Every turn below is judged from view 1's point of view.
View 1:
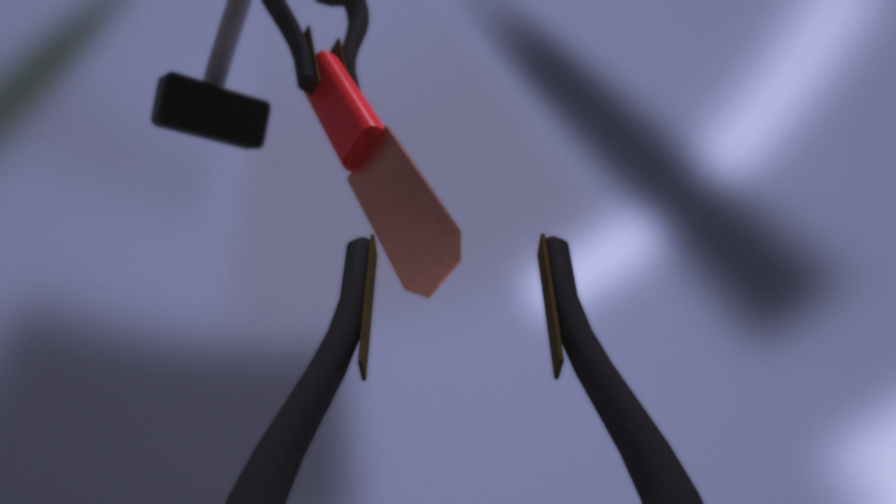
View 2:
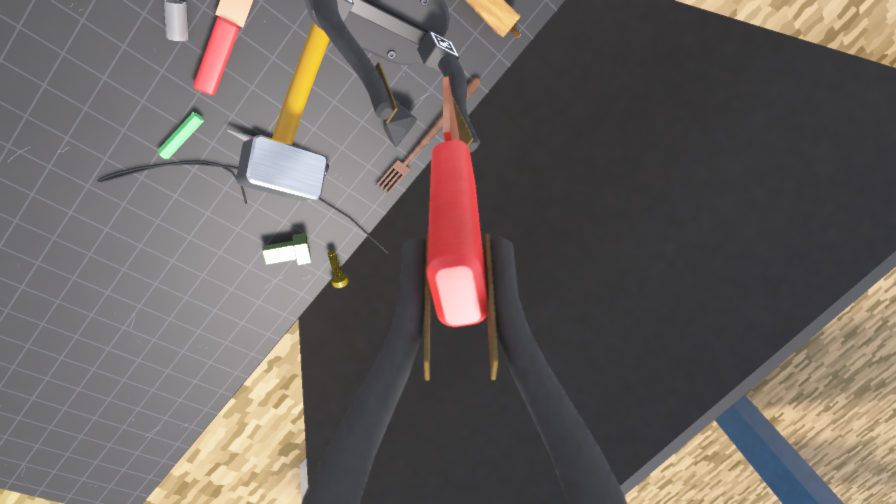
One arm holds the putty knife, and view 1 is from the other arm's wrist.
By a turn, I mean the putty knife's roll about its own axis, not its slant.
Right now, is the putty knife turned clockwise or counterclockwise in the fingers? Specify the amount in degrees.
10° clockwise

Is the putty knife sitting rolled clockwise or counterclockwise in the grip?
Clockwise
